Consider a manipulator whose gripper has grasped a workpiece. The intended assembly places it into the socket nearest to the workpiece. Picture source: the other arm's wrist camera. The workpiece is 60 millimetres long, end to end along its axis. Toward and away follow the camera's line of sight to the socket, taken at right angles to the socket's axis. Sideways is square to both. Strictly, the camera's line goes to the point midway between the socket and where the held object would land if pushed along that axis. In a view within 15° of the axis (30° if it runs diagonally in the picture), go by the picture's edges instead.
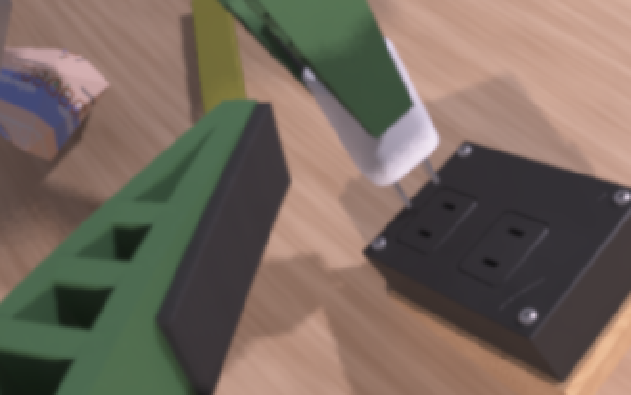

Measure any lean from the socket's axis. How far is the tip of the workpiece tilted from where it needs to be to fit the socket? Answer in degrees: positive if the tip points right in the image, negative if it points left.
-4°

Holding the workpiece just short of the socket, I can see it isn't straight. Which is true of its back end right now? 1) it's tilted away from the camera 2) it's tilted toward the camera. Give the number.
2

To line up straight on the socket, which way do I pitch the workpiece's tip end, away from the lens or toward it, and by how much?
Toward the lens, 9°

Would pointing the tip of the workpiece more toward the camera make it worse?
No

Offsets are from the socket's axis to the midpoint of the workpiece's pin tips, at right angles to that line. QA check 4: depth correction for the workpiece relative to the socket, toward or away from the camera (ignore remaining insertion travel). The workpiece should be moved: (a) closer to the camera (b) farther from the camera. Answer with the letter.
a

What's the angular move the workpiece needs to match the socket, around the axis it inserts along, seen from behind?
9 degrees counterclockwise
